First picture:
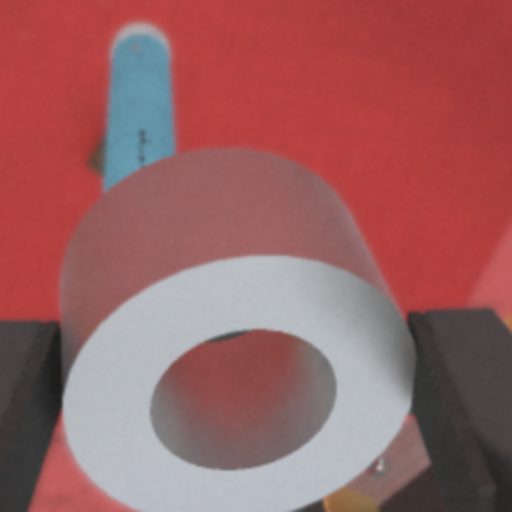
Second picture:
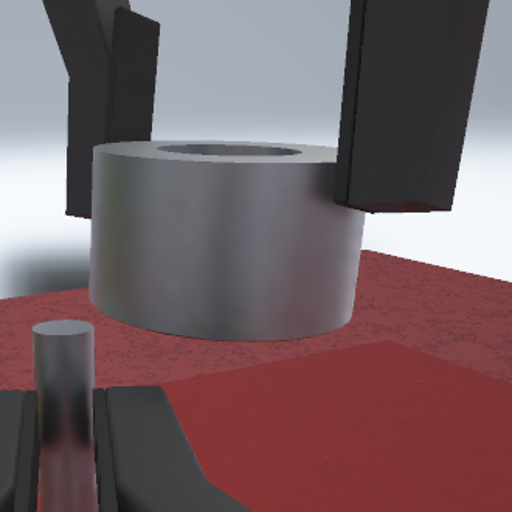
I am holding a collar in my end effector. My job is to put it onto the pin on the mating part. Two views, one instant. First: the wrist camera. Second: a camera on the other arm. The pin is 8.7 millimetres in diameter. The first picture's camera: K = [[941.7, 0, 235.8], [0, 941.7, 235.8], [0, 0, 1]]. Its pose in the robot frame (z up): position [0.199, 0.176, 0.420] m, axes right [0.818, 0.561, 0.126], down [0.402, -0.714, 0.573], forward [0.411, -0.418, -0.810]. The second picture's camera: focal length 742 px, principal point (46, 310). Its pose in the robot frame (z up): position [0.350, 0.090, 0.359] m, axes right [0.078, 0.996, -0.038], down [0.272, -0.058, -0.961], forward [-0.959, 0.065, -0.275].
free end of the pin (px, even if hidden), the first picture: (140, 401)
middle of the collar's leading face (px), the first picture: (213, 280)
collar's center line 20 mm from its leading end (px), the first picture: (241, 391)
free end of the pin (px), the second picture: (62, 327)
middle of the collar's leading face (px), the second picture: (215, 301)
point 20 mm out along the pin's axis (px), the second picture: (57, 184)
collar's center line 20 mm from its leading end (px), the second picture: (226, 163)
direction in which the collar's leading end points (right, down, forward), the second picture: [-0.01, 0.96, 0.29]
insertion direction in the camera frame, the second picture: [0.04, 0.97, 0.23]
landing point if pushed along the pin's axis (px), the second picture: (215, 312)
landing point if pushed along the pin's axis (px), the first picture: (213, 272)
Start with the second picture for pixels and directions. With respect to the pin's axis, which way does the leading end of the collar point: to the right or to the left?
left
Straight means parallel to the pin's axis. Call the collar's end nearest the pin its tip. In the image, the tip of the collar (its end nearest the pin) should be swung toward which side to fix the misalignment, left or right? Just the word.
right
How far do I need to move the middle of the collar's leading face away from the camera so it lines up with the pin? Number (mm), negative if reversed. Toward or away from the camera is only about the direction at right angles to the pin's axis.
-7.9
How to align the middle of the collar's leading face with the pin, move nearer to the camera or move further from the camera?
nearer
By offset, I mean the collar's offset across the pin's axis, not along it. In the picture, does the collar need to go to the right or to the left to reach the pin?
It needs to go to the left.
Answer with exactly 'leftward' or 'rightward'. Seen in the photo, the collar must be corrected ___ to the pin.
leftward
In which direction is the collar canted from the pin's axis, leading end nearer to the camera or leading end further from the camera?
further
